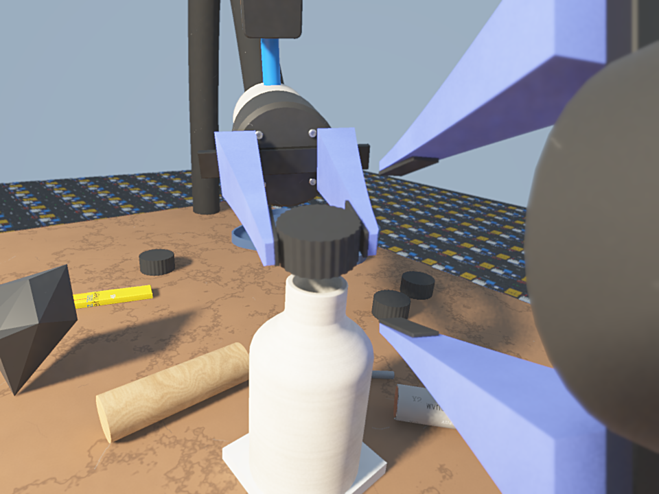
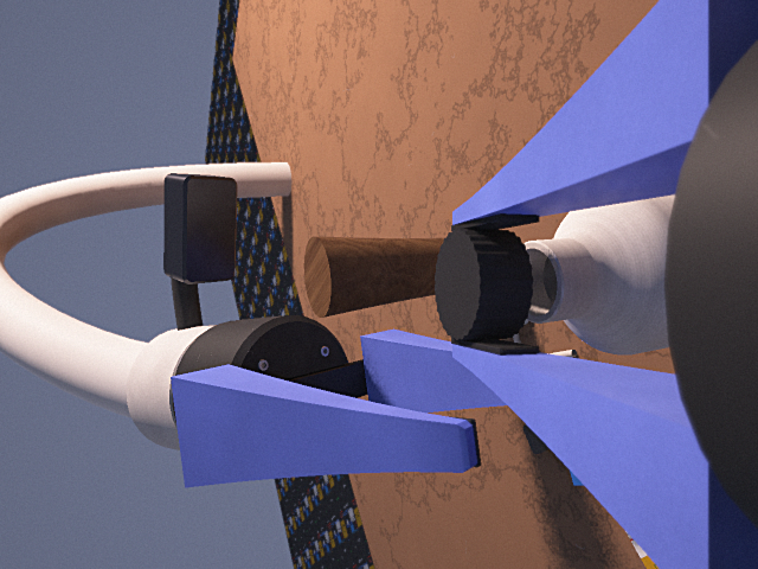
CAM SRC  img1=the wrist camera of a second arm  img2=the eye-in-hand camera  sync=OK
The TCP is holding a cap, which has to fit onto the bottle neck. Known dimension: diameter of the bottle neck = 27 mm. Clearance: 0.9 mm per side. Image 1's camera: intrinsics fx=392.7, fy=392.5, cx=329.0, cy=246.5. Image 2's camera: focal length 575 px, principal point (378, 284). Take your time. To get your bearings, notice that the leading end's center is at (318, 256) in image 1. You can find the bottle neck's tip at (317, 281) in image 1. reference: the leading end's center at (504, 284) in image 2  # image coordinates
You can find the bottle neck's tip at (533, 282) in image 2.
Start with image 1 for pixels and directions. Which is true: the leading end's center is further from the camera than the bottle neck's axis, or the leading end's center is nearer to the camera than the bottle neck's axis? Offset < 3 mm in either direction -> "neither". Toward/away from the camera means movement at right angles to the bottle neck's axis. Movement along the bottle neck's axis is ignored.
neither

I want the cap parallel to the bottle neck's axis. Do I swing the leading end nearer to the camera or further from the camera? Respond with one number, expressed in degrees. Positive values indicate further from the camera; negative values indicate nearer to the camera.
-9.1

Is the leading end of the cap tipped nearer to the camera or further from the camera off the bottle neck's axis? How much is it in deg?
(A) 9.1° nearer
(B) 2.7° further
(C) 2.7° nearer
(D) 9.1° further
D

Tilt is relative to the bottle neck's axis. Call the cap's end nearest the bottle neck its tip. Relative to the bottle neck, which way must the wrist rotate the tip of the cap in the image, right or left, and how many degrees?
Left, 3.4 degrees

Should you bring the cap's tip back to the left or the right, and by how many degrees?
The left, 3.4°

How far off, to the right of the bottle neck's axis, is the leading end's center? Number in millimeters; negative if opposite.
-0.4

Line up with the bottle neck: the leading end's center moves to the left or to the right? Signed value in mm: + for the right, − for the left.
0.4
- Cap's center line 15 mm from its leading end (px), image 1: (318, 225)
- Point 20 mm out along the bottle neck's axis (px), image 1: (320, 238)
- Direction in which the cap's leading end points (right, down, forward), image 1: [-0.02, 0.87, 0.50]
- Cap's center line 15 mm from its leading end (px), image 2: (460, 284)
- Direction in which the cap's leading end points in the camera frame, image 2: [0.96, 0.00, 0.28]
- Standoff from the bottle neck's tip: 11.6 mm
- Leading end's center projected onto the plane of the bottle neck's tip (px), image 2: (533, 281)
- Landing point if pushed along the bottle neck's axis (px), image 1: (316, 281)
